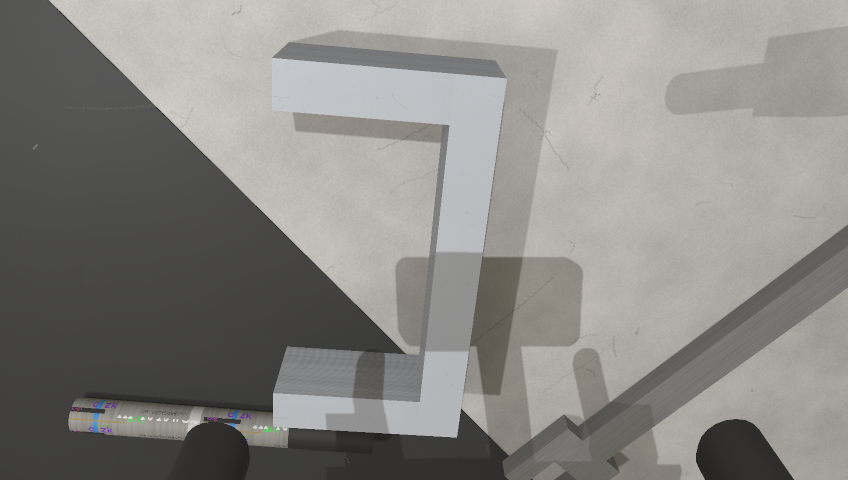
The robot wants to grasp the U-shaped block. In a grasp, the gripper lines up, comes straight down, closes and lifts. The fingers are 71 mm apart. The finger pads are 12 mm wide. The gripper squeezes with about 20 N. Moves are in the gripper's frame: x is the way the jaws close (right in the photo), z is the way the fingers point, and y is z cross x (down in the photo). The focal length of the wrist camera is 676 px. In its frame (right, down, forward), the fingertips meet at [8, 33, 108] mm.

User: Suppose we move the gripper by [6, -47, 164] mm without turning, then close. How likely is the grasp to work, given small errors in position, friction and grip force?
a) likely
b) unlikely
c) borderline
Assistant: b

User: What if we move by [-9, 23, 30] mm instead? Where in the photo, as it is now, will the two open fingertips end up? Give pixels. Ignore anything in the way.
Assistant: [251, 433] and [582, 431]

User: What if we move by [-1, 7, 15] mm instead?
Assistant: [264, 419] and [649, 417]

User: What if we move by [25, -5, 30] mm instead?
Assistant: [407, 318] and [764, 317]

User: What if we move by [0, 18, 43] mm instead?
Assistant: [299, 377] and [609, 376]
